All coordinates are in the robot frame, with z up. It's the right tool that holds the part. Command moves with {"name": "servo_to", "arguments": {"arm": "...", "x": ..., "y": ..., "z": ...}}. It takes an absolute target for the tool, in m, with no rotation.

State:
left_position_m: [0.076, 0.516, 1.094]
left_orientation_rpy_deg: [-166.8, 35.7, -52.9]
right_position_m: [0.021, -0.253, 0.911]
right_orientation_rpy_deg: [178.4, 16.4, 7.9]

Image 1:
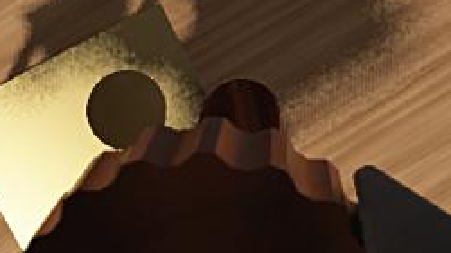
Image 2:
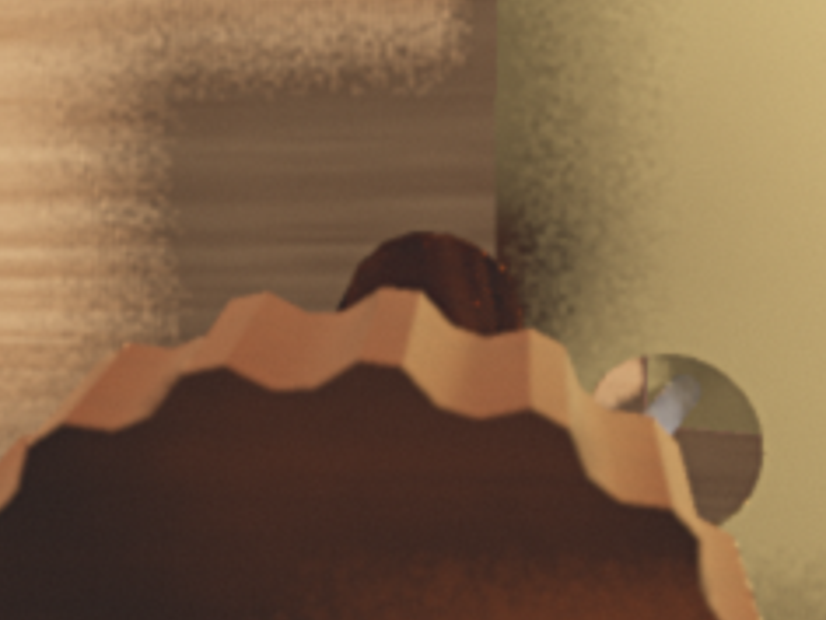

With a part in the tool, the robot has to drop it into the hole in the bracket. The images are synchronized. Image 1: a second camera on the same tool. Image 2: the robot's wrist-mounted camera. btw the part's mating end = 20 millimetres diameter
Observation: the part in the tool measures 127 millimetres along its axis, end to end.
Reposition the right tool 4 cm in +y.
{"name": "servo_to", "arguments": {"arm": "right", "x": 0.021, "y": -0.213, "z": 0.911}}
